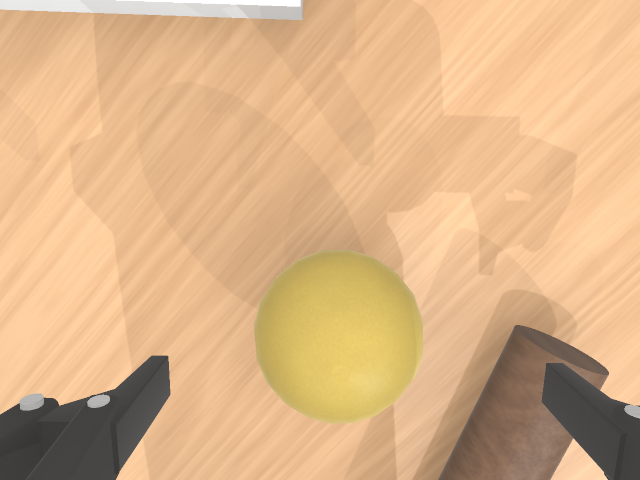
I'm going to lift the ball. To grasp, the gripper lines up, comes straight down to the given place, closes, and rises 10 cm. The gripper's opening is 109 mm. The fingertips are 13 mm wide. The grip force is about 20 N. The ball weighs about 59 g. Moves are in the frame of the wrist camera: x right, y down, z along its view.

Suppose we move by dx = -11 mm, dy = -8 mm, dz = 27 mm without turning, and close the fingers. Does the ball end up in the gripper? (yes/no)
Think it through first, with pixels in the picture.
Open fingertips: [165, 330] and [474, 336]
Their height above the table: 25 mm
Way in: clear.
The fingers overlap it by 33 mm from their tips.
Width at the pads: 57 mm
Once gripped, the pads press on it head-on.
Weight: about 59 g
Center of mass: [338, 332], 2 mm horizontally from the middle of where it's gripped
The pads can hold that.
Answer: yes

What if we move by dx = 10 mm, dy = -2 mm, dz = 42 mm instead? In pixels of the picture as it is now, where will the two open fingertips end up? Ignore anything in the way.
[232, 336] and [514, 341]

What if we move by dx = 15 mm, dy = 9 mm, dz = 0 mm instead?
[222, 405] and [597, 412]

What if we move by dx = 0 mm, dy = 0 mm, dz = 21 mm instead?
[190, 356] and [512, 362]
